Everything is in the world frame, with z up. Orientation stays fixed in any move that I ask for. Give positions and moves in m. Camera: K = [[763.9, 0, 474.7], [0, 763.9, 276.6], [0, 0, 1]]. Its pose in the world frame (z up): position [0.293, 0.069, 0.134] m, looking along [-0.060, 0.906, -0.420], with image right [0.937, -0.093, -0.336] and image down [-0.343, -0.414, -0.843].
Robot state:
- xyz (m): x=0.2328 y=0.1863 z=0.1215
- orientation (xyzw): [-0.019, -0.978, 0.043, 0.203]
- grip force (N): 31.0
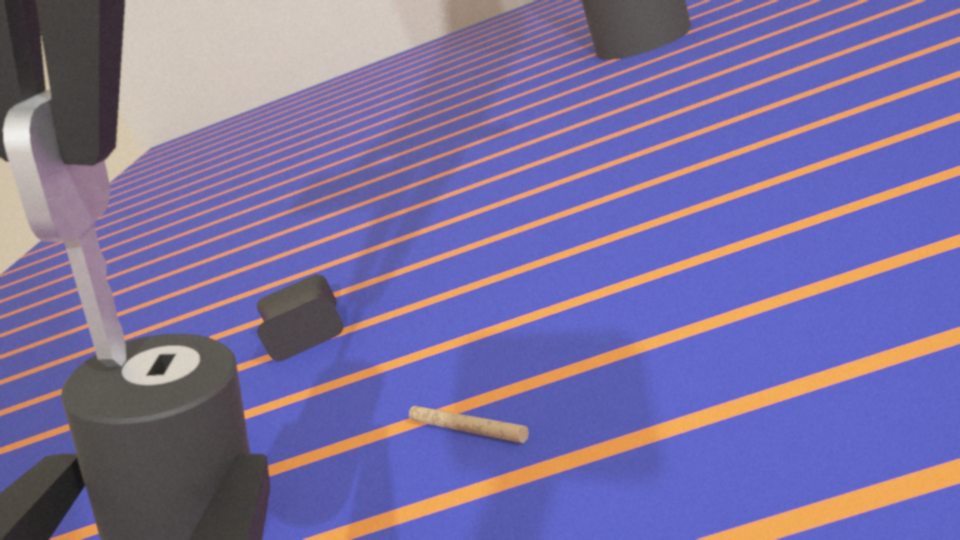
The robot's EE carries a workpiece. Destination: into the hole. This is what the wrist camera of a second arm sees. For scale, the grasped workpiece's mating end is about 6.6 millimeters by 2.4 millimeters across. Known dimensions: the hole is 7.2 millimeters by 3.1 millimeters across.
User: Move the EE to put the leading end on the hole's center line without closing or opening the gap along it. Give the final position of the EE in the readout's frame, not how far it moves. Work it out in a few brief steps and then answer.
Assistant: Now at x=0.2328 y=0.1863 z=0.1215
Move by x=0.0072 y=-0.0007 z=-0.0026
x: 0.2328 + 0.0072 = 0.2400
y: 0.1863 - 0.0007 = 0.1856
z: 0.1215 - 0.0026 = 0.1189
Final answer: x=0.2400 y=0.1856 z=0.1189
